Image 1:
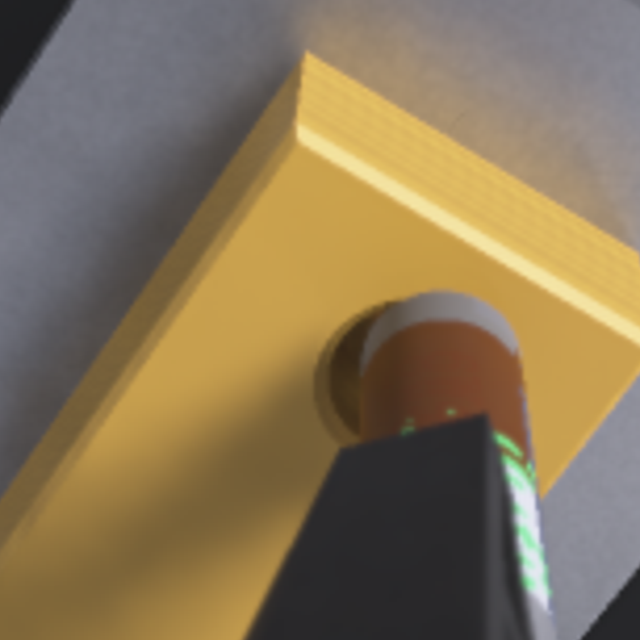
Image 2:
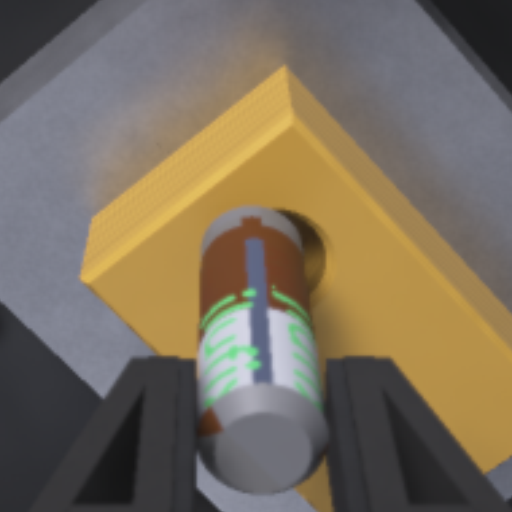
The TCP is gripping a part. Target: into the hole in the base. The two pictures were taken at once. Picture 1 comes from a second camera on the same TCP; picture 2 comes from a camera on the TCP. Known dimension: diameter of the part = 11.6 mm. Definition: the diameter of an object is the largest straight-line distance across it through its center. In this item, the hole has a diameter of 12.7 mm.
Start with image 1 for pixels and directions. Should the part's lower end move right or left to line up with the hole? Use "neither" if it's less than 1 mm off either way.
left
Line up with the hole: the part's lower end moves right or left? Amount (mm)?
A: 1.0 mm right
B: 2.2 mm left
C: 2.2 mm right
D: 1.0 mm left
B
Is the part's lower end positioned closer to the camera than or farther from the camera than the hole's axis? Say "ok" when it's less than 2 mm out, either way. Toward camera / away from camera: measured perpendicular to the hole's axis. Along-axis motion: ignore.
closer
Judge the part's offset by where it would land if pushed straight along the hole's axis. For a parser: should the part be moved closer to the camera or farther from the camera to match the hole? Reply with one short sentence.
It should be moved farther from the camera.
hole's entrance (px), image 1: [412, 387]
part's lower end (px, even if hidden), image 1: [440, 350]
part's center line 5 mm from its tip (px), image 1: [442, 387]
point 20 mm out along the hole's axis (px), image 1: [414, 561]
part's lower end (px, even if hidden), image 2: [251, 244]
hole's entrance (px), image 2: [272, 265]
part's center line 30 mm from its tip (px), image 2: [261, 423]
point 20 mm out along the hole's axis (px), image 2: [282, 377]
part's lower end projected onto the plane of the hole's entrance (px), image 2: [251, 243]
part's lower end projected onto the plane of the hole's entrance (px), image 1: [440, 349]
